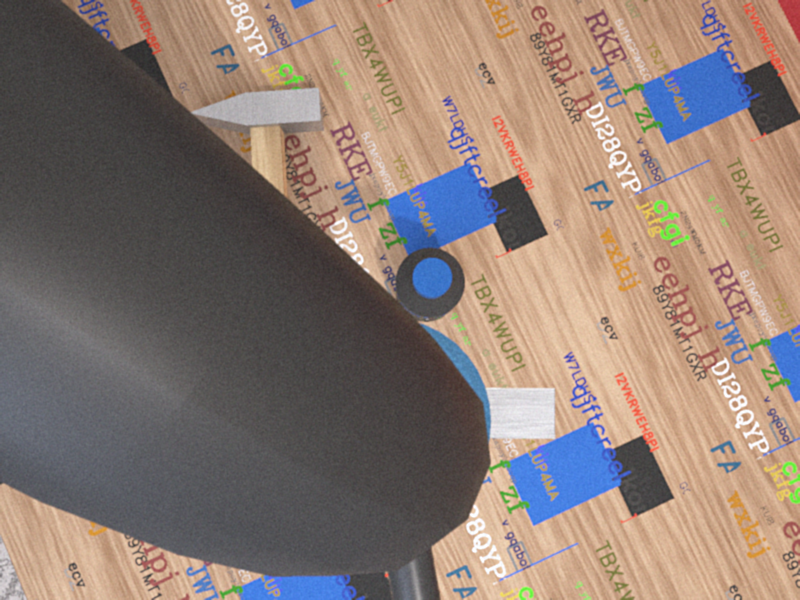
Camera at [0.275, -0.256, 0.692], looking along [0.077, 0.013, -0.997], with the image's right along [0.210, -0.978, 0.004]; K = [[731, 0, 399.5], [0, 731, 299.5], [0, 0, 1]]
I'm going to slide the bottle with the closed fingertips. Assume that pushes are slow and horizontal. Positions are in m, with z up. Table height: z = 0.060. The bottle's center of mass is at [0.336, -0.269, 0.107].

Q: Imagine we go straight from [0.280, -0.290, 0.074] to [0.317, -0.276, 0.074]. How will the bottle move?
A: It slides along, and stays upright.

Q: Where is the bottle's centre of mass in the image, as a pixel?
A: [428, 286]
